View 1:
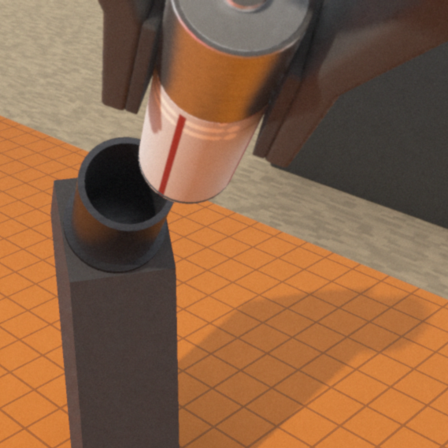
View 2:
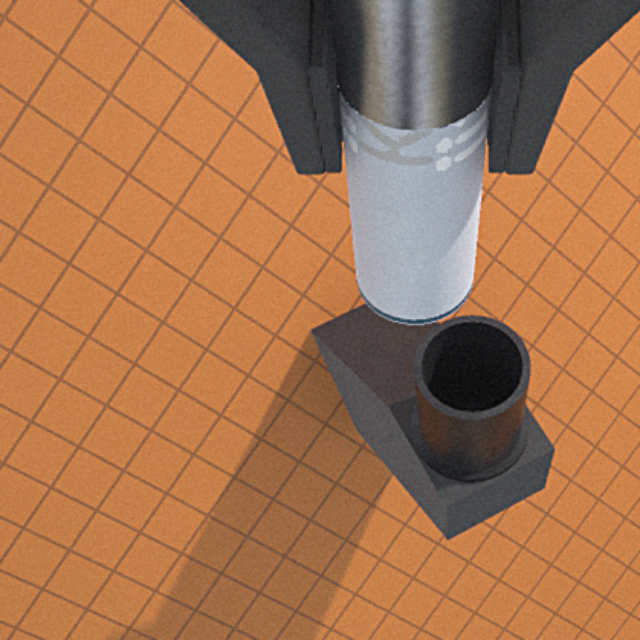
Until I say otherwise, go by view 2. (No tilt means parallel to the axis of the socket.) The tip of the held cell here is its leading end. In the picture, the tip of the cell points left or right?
left

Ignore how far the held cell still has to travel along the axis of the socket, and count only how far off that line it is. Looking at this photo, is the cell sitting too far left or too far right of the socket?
It's sitting too far left.

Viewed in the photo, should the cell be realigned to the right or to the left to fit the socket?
Right

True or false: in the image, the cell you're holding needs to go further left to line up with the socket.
False

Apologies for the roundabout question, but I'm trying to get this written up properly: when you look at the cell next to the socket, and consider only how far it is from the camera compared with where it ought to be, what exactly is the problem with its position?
It's too far from the camera

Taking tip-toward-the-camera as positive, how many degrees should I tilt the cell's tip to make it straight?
-3 degrees
